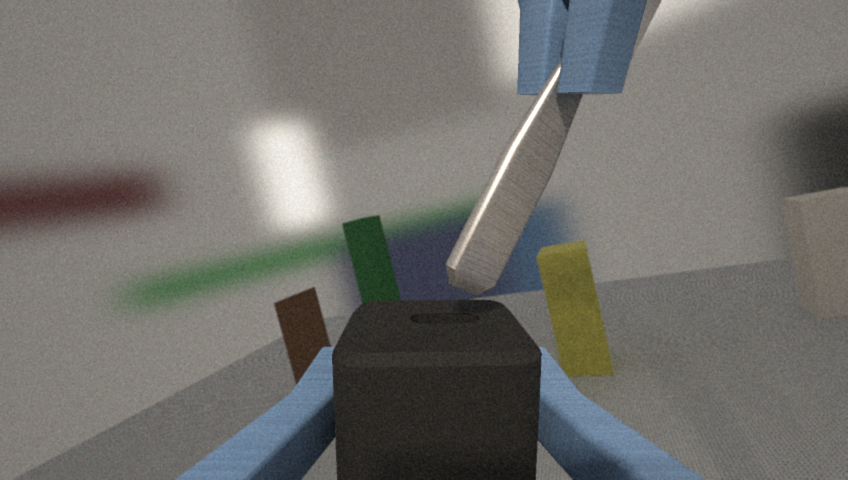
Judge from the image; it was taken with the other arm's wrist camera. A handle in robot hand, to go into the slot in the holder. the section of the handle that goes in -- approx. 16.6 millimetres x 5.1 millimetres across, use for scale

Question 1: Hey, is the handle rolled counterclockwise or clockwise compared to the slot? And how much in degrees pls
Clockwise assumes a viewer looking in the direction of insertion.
28° counterclockwise
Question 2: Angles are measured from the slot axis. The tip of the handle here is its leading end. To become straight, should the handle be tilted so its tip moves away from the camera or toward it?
It should be tilted so its tip moves away from the camera.
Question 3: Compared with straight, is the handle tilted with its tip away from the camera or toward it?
It's tilted with its tip toward the camera.
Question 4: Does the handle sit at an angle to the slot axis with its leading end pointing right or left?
Left
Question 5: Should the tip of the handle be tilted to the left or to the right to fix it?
The tip should be tilted to the right.
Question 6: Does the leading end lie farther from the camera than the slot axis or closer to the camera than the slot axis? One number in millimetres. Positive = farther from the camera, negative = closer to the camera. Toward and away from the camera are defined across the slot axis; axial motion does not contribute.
-4.6
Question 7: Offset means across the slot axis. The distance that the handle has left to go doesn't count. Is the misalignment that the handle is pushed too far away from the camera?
No
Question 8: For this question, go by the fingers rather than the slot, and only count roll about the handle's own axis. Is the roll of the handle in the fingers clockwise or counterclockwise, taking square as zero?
Clockwise
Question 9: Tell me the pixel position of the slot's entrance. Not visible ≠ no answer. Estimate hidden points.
x=444, y=318
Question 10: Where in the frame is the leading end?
x=464, y=289
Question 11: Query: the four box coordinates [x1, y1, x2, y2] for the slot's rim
[410, 313, 479, 323]
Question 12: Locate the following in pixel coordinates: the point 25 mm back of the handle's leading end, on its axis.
x=508, y=201
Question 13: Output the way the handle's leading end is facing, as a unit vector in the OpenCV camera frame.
[-0.44, 0.90, 0.05]
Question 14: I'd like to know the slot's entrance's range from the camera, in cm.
9.9 cm
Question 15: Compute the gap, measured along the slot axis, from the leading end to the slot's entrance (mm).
9.6
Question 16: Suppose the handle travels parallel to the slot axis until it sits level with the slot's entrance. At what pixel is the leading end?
x=463, y=324
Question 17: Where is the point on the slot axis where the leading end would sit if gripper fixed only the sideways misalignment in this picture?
x=444, y=284
